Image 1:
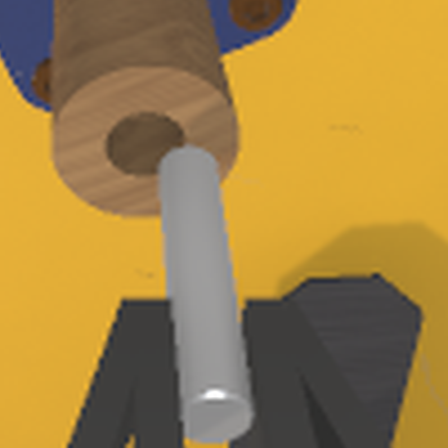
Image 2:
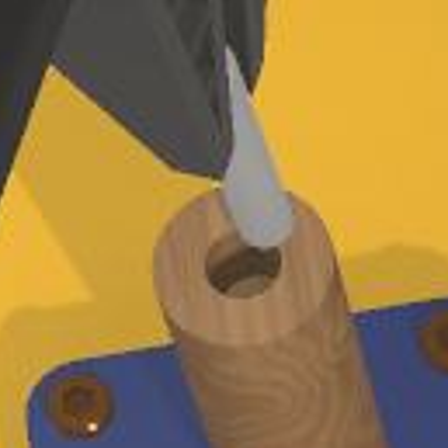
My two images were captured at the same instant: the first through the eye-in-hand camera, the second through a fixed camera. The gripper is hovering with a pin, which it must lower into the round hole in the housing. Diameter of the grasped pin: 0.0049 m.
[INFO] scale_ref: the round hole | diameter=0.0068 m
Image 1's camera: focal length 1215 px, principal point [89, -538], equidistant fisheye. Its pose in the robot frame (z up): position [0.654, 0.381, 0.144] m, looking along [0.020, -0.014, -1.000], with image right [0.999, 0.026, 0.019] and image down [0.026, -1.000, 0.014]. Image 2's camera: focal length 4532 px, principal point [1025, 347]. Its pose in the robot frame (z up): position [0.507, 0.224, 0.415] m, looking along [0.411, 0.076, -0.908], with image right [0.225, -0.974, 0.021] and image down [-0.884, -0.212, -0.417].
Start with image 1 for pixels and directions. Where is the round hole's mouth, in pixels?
[145, 145]
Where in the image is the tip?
[187, 168]
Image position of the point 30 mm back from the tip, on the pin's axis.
[213, 406]
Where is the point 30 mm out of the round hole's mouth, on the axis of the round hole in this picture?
[174, 382]
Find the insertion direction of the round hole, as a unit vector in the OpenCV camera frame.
[-0.02, -0.01, 1.00]
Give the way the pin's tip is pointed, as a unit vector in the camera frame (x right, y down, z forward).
[0.02, 0.01, 1.00]
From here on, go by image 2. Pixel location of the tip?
[266, 223]
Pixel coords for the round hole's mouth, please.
[243, 263]
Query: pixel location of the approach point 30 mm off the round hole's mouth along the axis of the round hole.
[193, 104]
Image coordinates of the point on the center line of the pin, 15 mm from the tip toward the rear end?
[238, 150]
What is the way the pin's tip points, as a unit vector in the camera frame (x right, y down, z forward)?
[0.01, 0.39, 0.92]
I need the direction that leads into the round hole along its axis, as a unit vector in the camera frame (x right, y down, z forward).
[-0.02, 0.42, 0.91]
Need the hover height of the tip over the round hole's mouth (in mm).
1.8 mm
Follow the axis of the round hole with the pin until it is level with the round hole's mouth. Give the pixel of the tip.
[269, 232]
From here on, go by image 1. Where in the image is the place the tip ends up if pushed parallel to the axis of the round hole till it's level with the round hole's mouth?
[185, 157]
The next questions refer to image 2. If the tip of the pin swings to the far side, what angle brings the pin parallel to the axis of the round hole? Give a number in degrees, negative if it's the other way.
-1
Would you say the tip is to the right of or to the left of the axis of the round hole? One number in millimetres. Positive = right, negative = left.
3.0
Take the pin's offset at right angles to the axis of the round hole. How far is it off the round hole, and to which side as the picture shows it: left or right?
3.0 mm to the right
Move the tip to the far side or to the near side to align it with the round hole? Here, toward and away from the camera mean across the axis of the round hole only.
near side
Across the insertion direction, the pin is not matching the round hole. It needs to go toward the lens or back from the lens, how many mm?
Toward the lens, 2.2 mm.
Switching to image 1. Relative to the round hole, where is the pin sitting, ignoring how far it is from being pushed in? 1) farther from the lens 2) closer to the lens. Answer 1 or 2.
1
